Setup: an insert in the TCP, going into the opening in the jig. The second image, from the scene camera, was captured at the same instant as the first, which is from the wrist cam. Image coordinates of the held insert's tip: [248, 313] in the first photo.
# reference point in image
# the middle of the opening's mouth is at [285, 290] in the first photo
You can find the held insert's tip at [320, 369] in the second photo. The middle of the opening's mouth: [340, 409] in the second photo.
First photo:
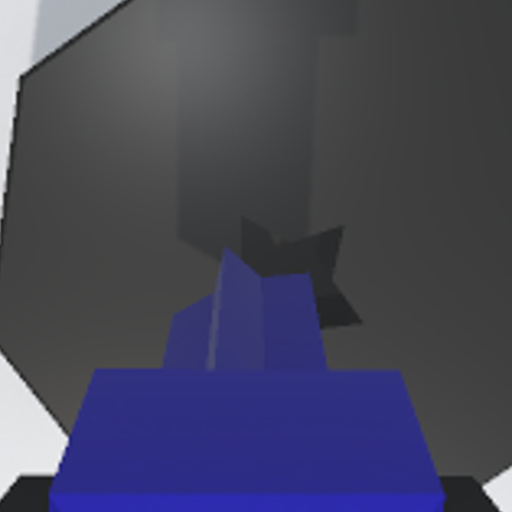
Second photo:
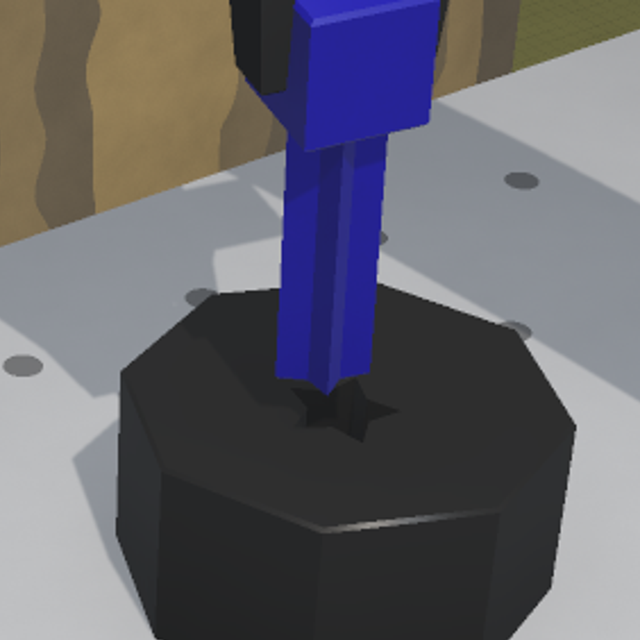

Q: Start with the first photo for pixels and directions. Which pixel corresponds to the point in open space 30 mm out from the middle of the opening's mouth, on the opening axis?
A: [303, 334]

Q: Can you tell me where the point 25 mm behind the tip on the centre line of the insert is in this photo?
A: [247, 366]

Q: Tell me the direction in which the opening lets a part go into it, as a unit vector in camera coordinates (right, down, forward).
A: [-0.08, -0.26, 0.96]

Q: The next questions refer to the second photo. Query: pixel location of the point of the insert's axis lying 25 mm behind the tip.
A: [326, 276]

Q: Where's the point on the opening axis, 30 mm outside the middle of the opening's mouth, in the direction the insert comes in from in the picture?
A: [351, 294]

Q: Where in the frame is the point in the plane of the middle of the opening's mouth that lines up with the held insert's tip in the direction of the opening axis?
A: [316, 416]

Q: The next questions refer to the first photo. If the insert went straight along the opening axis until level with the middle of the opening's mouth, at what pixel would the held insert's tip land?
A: [243, 296]

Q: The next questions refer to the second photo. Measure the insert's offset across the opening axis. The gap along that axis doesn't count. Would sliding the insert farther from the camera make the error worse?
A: No

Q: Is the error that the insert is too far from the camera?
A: No

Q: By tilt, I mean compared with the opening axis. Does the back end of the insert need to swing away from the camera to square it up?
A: Yes

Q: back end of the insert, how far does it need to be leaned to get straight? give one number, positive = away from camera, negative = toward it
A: +5°

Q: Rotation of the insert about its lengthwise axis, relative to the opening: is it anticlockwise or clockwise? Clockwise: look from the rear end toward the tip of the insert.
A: Clockwise

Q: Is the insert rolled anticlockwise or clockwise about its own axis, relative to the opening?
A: Clockwise
